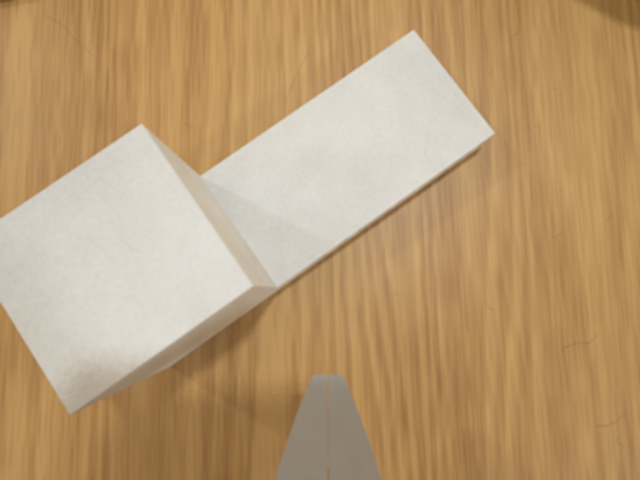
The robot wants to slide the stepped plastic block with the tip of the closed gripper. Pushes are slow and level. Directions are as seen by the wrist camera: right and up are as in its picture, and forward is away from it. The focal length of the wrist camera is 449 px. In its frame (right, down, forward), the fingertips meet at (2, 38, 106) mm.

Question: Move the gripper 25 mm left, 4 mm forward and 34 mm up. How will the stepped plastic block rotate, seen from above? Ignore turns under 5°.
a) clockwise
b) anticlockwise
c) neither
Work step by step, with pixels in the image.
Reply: The push goes from (328, 400) to (223, 254).
In the image, it goes mostly up.
The center of mass is at (220, 234). Projected to the push's height, it's at (208, 227).
The push's line passes through the center of mass.
Pushing up, through the center of mass, slides it with almost no turn.
Answer: c
